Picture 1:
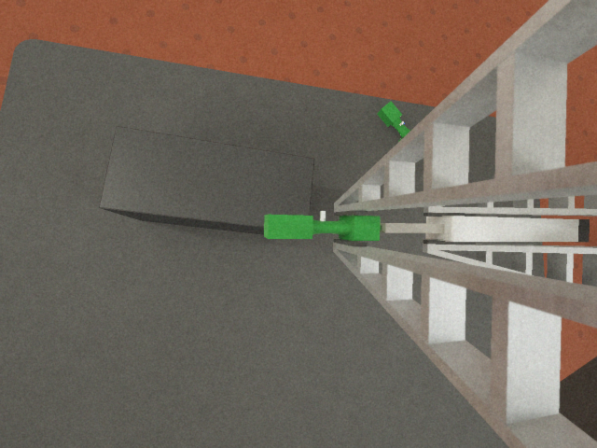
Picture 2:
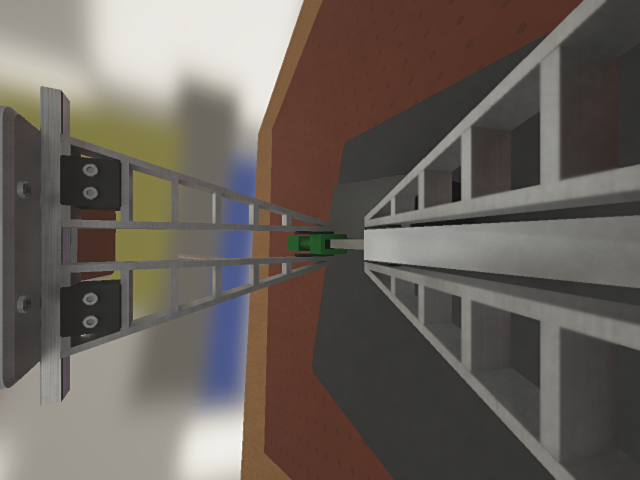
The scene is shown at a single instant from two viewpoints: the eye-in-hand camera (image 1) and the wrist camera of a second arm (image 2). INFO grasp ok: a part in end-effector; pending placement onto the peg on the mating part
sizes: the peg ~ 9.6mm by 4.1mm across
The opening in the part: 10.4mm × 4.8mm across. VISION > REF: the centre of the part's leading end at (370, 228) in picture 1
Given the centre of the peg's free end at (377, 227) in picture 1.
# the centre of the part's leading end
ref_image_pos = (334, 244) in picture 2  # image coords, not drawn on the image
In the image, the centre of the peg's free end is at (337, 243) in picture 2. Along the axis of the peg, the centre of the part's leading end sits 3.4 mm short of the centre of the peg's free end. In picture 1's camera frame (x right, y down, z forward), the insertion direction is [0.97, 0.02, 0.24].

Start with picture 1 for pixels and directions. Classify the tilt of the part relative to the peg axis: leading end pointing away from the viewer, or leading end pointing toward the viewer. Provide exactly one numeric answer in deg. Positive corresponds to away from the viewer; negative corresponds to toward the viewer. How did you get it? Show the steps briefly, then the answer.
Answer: Leading end at (370, 228)
30 mm back along its center line: (303, 226)
If it were straight, that would be at (303, 227)
The difference has a component of 0.0 px toward the viewer
At about 0.63 px/mm, that's 0.0 / 0.63 = 0.0 mm
Its back end leans asin(0.0 / 30) = 0° that way
Answer: 0
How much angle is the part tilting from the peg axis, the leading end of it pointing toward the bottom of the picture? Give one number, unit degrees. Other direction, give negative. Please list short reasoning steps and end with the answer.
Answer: Leading end at (370, 228)
30 mm back along its center line: (303, 226)
If it were straight, that would be at (303, 227)
The difference has a component of 0.3 px toward the top of the picture
At about 2.46 px/mm, that's 0.3 / 2.46 = 0.1 mm
Its back end leans asin(0.1 / 30) = 0° that way
Answer: 0
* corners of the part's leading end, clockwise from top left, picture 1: (362, 216), (380, 215), (380, 241), (361, 238)
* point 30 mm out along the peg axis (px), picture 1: (311, 226)
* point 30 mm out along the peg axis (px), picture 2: (310, 243)
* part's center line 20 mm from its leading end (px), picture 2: (315, 243)
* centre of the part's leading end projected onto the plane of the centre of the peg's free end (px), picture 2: (337, 244)
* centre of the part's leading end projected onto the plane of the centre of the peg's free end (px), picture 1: (377, 228)
